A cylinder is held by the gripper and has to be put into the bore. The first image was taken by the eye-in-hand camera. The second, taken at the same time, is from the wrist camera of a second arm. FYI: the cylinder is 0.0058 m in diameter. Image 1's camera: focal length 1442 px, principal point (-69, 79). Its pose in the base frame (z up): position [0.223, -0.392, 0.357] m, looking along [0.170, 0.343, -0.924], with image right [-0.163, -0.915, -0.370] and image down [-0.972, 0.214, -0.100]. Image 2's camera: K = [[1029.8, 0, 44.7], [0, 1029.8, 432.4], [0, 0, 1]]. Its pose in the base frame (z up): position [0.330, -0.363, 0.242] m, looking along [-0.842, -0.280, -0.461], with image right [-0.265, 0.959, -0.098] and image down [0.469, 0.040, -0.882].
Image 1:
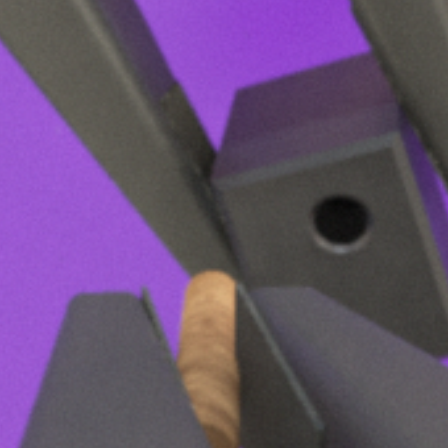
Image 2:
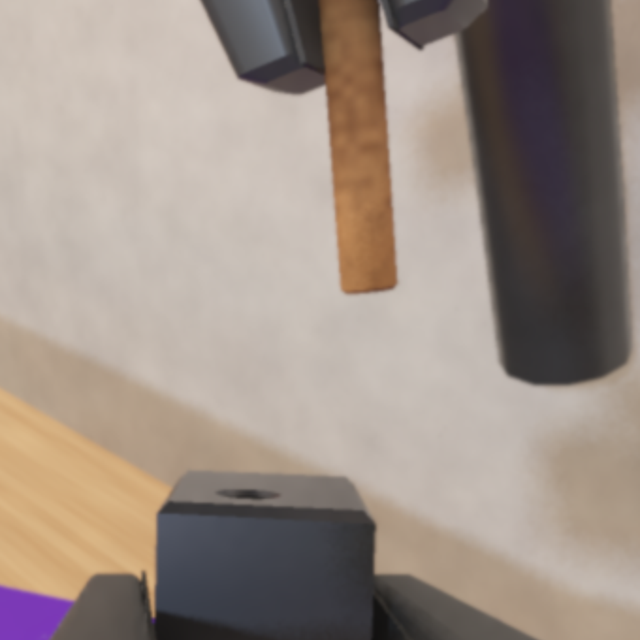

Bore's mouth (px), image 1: (340, 223)
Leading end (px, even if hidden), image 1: (212, 296)
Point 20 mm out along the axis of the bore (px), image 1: (337, 294)
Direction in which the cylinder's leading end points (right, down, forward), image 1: [0.21, -0.15, 0.97]
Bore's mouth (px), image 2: (247, 494)
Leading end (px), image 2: (369, 291)
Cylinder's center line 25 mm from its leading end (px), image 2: (352, 46)
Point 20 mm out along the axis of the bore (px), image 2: (253, 319)
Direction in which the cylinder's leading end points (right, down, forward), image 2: [0.12, 0.98, 0.17]
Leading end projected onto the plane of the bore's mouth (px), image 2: (360, 505)
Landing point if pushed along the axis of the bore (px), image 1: (231, 215)
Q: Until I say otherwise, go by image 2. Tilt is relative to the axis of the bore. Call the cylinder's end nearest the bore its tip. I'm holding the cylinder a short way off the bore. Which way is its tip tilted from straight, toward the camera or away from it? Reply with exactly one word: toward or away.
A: away
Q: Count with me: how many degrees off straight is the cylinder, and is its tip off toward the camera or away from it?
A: 6 degrees, away from the camera.
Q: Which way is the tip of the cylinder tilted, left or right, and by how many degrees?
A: Right, 7 degrees
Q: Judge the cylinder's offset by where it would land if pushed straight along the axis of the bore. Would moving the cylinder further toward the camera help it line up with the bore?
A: No
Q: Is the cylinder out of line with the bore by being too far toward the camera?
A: Yes
